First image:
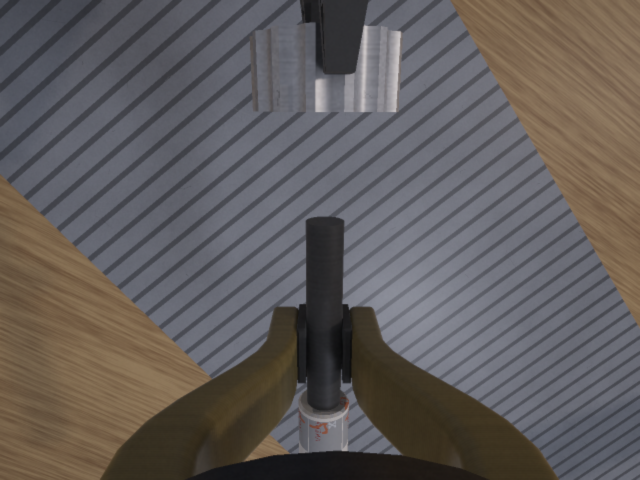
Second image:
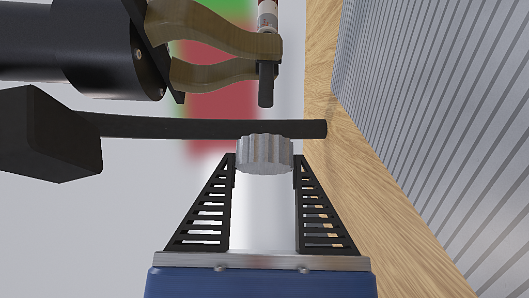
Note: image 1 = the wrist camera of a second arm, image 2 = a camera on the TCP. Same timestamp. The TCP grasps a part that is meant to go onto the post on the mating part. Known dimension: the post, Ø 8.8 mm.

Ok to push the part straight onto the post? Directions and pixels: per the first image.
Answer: Yes. It's lined up and straight, so push it straight on.
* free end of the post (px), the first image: [325, 221]
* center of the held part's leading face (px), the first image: [325, 111]
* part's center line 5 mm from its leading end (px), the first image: [326, 86]
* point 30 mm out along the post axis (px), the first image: [326, 77]
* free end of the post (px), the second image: [265, 104]
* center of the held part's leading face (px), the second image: [264, 143]
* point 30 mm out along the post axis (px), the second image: [264, 155]
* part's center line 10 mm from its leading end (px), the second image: [264, 161]
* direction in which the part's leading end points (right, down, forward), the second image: [0.02, -0.95, 0.31]
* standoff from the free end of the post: 23.5 mm
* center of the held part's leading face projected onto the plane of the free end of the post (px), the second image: [265, 104]
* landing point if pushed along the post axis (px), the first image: [325, 221]
